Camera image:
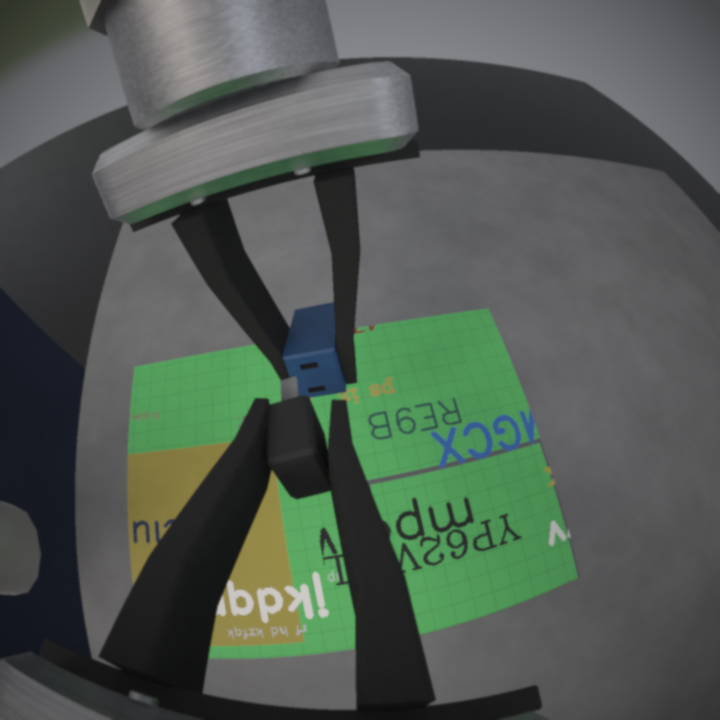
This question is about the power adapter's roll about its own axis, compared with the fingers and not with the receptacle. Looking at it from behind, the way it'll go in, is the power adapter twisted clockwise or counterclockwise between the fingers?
counterclockwise
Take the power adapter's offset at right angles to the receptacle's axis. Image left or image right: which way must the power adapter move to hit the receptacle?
Image right
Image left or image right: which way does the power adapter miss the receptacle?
Image left
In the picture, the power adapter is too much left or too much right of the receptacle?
Too much left
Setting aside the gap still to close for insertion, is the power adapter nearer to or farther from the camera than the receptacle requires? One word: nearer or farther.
nearer
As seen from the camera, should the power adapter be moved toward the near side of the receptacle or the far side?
far
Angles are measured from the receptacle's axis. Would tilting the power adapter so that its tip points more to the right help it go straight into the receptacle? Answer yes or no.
yes
